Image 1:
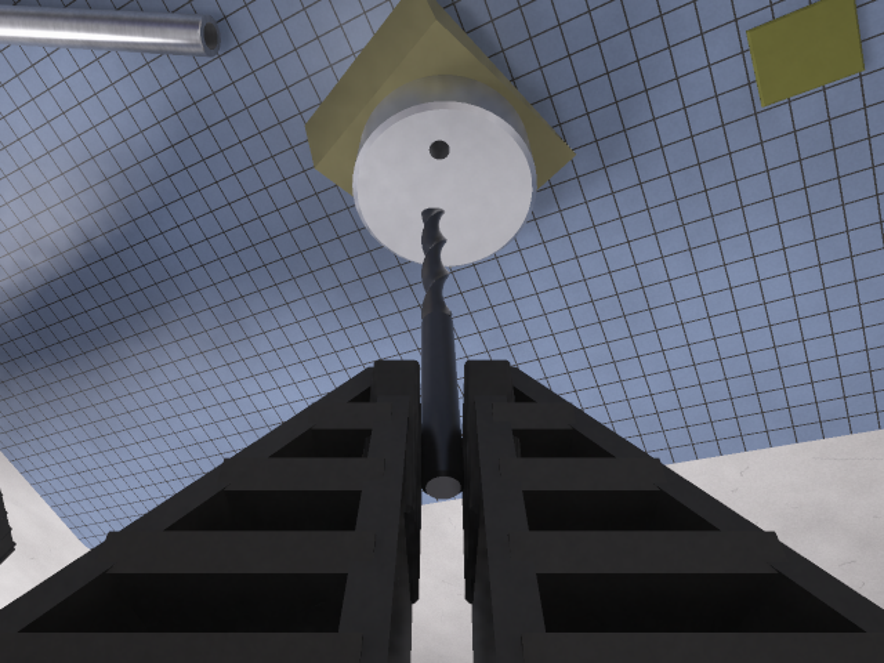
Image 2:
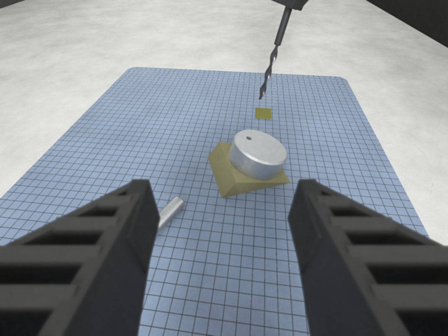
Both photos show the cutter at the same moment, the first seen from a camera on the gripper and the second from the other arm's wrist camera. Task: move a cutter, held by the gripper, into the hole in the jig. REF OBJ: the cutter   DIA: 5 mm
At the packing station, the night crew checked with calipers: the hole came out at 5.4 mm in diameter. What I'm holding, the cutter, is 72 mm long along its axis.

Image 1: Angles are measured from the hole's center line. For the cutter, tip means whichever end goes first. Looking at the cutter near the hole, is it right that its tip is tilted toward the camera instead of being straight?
No

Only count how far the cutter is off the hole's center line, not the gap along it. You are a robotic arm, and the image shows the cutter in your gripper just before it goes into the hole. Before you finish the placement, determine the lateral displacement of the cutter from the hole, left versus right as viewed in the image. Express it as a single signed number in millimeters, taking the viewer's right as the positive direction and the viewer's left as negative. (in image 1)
-1 mm

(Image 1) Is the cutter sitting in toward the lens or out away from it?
in

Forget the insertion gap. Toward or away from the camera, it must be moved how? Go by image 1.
Away from the camera

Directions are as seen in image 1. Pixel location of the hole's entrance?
(439, 150)

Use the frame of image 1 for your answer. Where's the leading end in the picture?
(433, 212)

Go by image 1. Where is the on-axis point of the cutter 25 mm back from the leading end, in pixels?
(435, 274)

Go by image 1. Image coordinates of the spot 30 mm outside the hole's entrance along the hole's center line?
(439, 210)

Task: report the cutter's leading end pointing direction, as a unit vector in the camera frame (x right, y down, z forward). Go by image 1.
[-0.03, -0.59, 0.81]

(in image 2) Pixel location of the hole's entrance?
(248, 138)

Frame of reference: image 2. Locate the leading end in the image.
(260, 98)

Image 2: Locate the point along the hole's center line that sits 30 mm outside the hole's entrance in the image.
(261, 108)

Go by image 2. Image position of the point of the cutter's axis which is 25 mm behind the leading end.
(270, 66)

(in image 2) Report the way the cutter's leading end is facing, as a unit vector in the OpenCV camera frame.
[-0.21, 0.79, 0.58]

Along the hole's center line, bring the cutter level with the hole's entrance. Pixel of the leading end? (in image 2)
(244, 136)

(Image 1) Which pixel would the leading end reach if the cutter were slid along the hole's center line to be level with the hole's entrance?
(434, 135)

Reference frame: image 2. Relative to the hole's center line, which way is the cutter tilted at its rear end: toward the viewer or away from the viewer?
away

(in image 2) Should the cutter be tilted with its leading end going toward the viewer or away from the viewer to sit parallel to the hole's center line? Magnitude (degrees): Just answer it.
3° away
